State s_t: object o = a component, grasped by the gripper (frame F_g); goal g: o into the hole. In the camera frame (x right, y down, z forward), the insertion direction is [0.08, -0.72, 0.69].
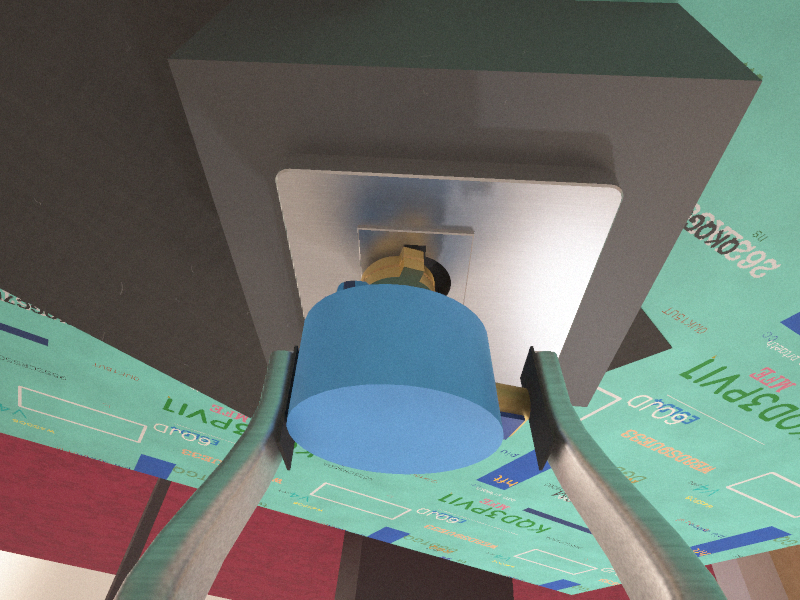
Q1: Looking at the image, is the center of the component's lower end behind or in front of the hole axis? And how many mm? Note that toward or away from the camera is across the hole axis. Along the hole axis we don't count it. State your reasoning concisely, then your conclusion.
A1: Tip at (397, 282), hole at (413, 283)
Gap along the axis ≈ 1.2 mm
Pushed straight in, it lands at (397, 280)
Its miss has a component of 1.3 px toward the viewer
Scale that way ≈ 2.05 px/mm
Offset = 1.3 / 2.05 = 0.6 mm
Final answer: in front, 0.6 mm
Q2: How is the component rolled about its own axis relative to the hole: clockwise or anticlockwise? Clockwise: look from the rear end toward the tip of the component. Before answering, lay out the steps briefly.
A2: Across its tip, its midline runs from (364, 274) to (429, 289)
Matched to the hole, that would run from (362, 282) to (432, 282)
So it's rolled about 18° clockwise
Final answer: clockwise
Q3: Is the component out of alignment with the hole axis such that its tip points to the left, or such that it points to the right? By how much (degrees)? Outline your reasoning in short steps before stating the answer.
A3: Tip at (397, 282)
50 mm back along its center line: (397, 408)
If it were straight, that would be at (381, 407)
The difference has a component of 15.1 px to the right
At about 3.62 px/mm, that's 15.1 / 3.62 = 4.2 mm
Its rear end leans asin(4.2 / 50) = 5° that way, so its tip points to the left
Final answer: left, 5 deg
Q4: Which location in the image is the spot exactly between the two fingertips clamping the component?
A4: (413, 362)
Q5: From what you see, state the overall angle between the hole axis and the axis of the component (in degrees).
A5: 5 deg
